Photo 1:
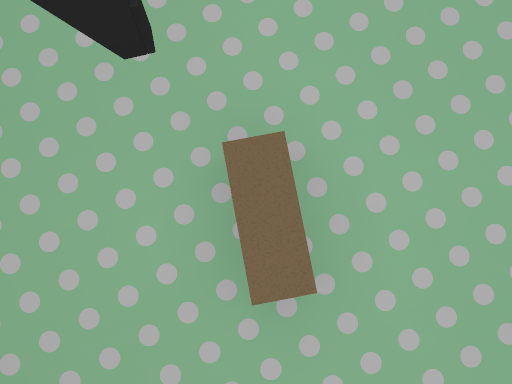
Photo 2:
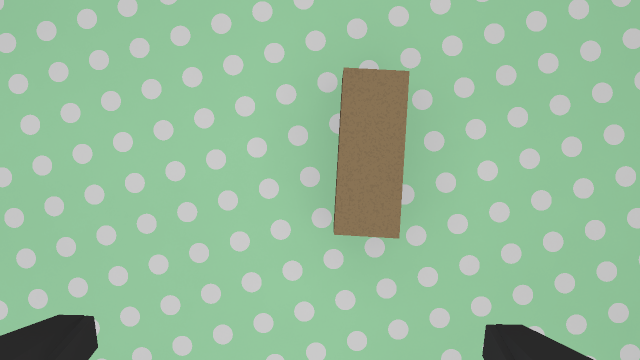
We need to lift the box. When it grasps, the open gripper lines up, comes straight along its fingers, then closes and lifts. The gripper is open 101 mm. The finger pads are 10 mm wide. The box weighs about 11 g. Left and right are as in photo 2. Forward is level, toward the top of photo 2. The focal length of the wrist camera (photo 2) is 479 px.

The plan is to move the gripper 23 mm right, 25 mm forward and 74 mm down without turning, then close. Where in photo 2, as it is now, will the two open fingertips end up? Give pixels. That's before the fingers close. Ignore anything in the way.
(238, 212) and (482, 216)

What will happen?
It's held firmly, and lifts cleanly.
